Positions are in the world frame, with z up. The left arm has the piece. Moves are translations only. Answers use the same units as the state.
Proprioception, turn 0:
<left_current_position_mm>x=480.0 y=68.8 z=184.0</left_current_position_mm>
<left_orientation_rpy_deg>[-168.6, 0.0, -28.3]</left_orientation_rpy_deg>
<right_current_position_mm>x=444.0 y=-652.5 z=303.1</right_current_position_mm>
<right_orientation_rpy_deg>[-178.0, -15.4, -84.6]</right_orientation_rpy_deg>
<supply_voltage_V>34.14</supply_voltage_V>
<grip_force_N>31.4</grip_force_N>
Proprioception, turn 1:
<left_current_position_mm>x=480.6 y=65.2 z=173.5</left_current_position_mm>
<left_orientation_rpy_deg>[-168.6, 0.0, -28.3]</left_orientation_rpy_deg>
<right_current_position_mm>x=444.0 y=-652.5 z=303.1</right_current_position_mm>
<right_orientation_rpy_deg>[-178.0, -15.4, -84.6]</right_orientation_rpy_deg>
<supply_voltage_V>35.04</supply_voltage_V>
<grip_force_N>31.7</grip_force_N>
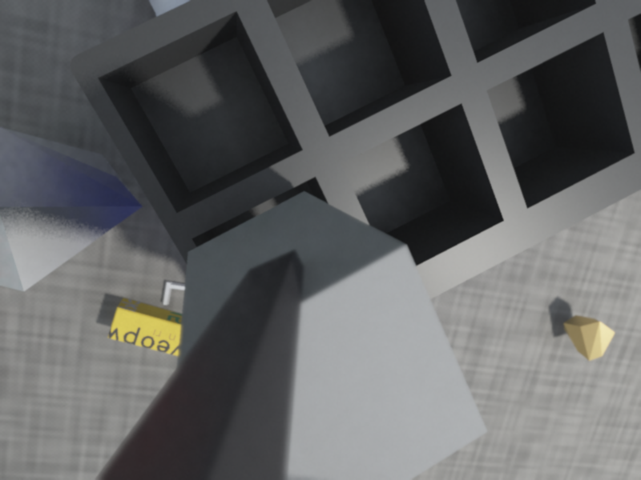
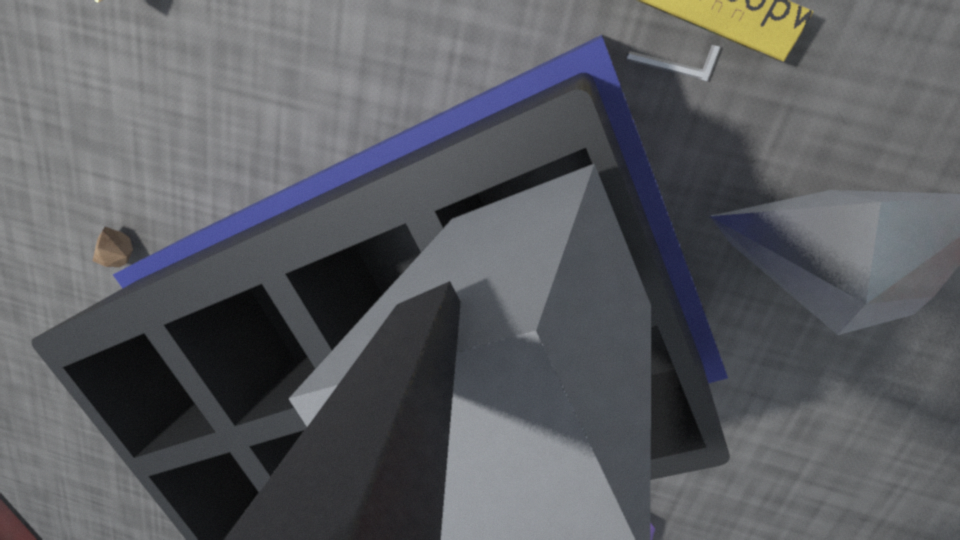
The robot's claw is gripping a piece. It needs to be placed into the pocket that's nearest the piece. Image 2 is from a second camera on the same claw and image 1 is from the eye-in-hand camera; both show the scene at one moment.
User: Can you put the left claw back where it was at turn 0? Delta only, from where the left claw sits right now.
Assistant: x=-0.6 y=3.6 z=10.5
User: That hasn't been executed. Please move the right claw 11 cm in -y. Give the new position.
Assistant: x=444.0 y=-762.5 z=303.1
